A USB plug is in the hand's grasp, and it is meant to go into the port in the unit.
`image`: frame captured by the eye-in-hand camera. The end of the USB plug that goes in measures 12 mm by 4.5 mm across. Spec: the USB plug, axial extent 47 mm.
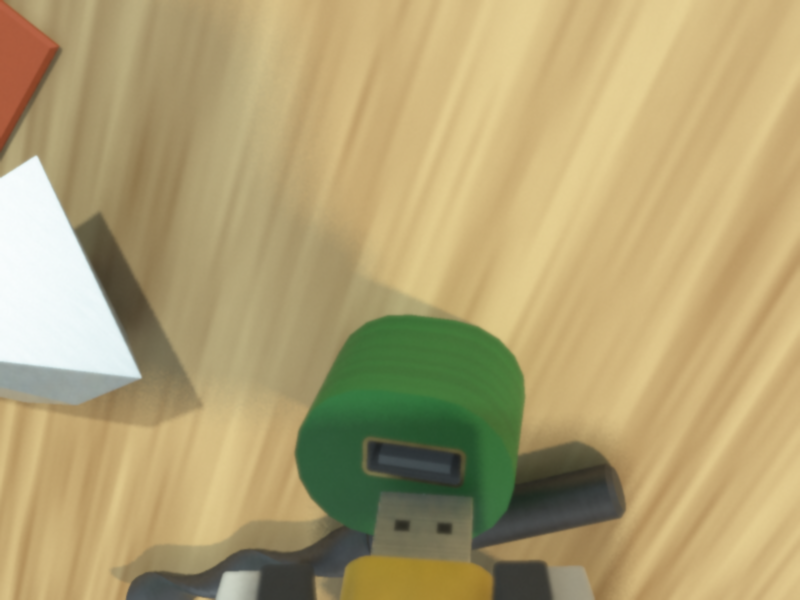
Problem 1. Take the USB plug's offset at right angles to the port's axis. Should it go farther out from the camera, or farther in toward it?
Farther in toward the camera, 4.2 mm.
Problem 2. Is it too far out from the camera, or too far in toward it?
Too far out from the camera, 4.2 mm.
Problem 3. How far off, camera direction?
4.2 mm too far from the camera.
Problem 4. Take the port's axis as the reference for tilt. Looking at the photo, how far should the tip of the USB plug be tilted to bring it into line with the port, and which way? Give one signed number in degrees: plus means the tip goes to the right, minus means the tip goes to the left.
6.9°
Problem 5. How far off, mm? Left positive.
-3.2 mm
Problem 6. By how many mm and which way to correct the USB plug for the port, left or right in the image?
3.2 mm left
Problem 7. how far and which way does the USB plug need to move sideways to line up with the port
3.2 mm left
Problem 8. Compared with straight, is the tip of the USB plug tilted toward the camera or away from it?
The tip is tilted 7.8° toward the camera.
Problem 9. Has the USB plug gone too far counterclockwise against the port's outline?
Yes
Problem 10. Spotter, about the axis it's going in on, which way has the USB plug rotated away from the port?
Counterclockwise
